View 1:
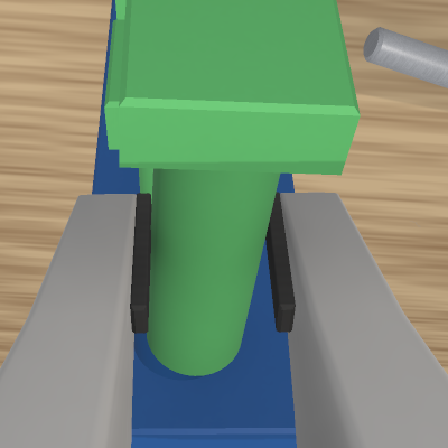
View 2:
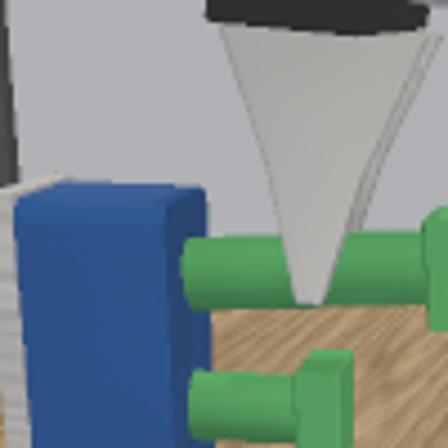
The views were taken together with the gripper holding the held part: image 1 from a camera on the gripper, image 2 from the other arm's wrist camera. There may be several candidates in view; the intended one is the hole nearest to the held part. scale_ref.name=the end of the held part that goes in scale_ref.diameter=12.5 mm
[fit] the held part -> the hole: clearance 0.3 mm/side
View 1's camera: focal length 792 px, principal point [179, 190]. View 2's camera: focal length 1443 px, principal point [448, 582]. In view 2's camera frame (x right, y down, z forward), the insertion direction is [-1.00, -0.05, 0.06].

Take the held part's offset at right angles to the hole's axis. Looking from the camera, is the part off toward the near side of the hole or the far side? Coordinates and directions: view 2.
Near side
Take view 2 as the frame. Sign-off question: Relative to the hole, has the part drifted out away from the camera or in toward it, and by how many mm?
In toward the camera, 1.5 mm
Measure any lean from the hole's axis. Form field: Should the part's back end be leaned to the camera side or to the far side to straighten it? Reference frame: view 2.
The back end should be leaned 4° to the far side.
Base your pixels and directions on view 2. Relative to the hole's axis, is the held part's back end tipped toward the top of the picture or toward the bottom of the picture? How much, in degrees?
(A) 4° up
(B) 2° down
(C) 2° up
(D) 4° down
A
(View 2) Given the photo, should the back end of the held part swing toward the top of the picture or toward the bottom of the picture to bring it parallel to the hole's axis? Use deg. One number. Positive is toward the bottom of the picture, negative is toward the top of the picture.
4
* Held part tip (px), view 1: [194, 332]
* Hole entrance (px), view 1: [182, 335]
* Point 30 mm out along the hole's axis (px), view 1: [180, 173]
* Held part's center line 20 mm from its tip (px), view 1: [206, 241]
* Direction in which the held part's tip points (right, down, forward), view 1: [-0.05, 0.64, 0.77]
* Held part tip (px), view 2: [193, 274]
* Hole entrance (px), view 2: [191, 272]
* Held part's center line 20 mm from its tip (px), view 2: [306, 271]
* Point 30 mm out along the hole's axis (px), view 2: [362, 279]
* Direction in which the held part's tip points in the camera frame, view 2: [-0.99, 0.00, 0.15]
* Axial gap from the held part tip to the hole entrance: 0.8 mm
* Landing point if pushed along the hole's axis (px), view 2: [189, 274]
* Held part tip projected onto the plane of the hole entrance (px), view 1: [194, 335]
